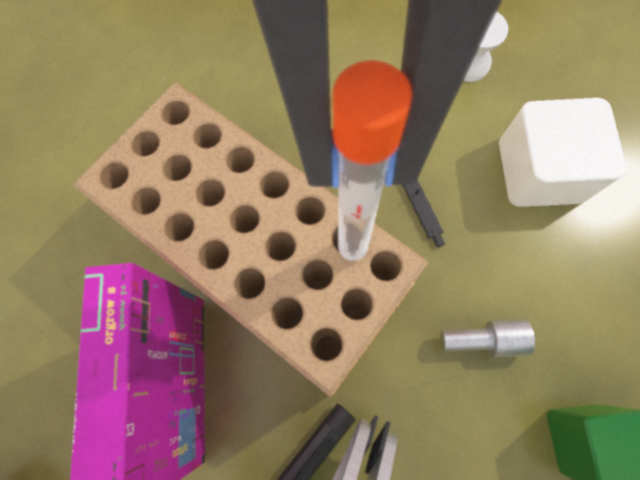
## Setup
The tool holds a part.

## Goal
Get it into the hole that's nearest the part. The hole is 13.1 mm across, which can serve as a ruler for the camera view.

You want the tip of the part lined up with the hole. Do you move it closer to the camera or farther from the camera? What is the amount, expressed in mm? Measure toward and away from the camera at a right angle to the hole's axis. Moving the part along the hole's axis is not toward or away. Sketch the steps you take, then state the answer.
Bottom at (353,247), hole at (347,237)
Gap along the axis ≈ 2.2 mm
Pushed straight in, it lands at (352,248)
Its miss has a component of 10.7 px closer to the camera
Scale that way ≈ 2.26 px/mm
Offset = 10.7 / 2.26 = 4.7 mm
Answer: 4.7 mm farther
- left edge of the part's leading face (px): (340,245)
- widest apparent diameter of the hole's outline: 31 px
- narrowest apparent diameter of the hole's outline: 29 px
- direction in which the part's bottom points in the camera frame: [0.02, 0.28, 0.96]
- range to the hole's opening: 18.7 cm
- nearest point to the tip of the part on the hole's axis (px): (347,235)
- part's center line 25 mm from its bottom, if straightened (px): (355,228)
